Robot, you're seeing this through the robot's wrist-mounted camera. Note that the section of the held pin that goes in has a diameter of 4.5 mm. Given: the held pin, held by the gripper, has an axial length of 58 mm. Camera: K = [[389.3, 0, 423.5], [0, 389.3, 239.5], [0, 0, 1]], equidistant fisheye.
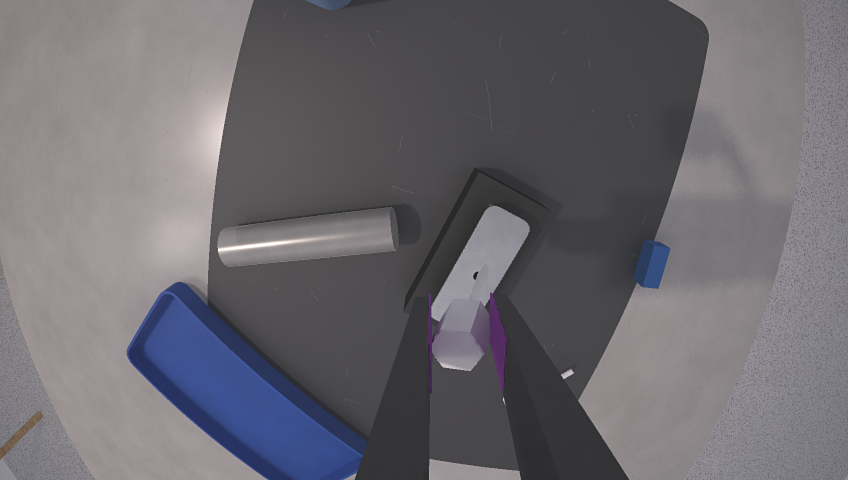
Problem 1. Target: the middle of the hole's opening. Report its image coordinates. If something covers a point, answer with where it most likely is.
[478, 276]
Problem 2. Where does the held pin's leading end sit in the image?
[485, 267]
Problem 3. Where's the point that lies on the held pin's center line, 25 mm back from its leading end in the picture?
[475, 297]
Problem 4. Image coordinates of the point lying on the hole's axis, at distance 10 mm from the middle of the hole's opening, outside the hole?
[480, 283]
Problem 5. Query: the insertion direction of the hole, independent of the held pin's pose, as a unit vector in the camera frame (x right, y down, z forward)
[0.02, -0.29, 0.96]
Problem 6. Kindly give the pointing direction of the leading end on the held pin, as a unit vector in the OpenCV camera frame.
[0.30, -0.40, 0.87]
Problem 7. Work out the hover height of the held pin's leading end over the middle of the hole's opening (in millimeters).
45
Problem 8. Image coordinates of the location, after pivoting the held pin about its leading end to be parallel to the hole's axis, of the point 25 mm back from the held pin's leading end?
[493, 291]
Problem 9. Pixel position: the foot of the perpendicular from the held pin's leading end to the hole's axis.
[488, 312]
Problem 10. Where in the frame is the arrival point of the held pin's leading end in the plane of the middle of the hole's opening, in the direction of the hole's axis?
[475, 238]
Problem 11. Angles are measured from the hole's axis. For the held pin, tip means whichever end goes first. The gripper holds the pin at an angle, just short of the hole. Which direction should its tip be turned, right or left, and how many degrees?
Left, 18 degrees
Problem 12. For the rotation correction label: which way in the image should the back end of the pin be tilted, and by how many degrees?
Right, 18°
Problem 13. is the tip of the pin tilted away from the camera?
no
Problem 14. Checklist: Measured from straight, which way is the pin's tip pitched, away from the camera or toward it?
The tip is pitched 2° toward the camera.
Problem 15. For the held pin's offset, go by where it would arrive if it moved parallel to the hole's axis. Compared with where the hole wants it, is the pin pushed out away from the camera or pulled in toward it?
Pulled in
